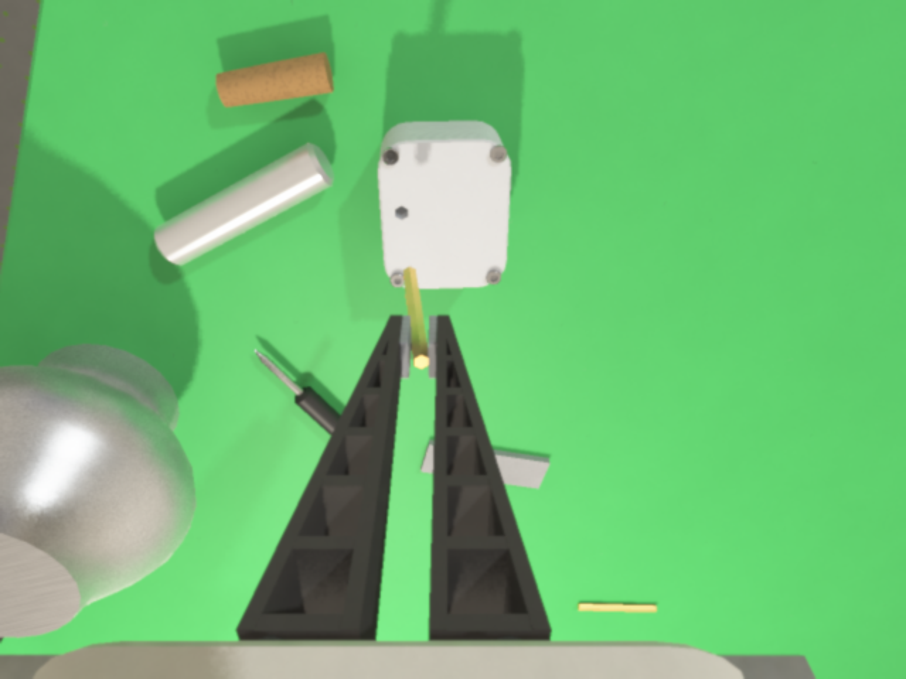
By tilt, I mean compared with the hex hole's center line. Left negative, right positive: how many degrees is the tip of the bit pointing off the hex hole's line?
-4°

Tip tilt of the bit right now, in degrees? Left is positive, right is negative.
+4°

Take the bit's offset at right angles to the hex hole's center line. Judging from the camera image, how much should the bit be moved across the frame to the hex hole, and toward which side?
3.5 mm toward the left

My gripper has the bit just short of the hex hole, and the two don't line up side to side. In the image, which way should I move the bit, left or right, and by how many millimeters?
Left, 3.5 mm

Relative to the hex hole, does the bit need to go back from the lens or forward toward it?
Forward toward the lens, 11.9 mm.
